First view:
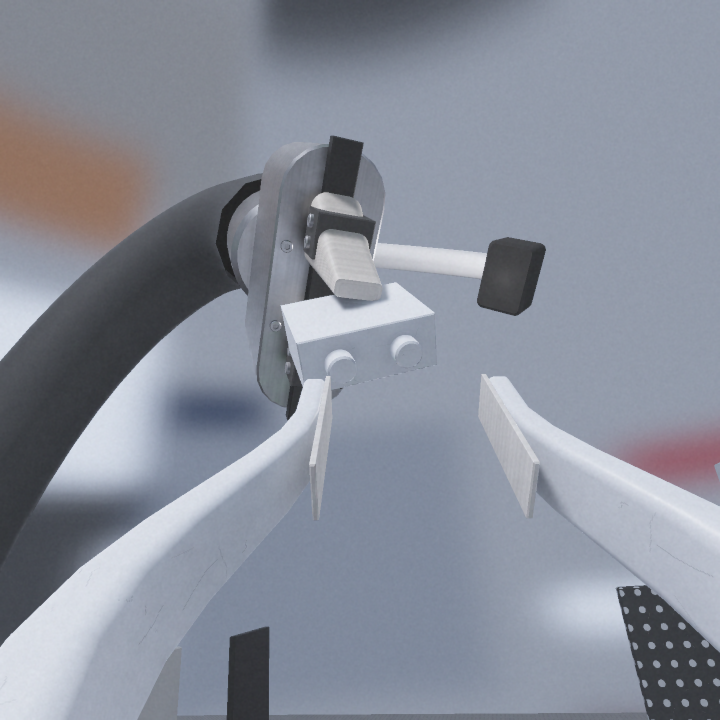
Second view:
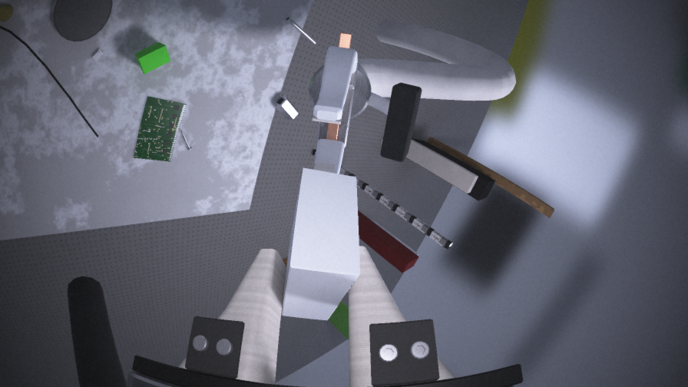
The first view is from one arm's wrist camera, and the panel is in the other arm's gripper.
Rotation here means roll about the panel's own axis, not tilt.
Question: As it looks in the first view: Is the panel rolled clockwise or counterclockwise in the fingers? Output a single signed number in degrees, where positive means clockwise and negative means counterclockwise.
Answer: -19

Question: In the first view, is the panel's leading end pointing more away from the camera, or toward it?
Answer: toward

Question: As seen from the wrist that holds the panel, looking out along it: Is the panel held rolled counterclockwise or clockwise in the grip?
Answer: clockwise

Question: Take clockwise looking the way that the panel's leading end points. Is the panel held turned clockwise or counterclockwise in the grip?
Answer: clockwise

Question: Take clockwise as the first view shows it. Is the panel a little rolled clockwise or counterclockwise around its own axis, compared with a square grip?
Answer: counterclockwise
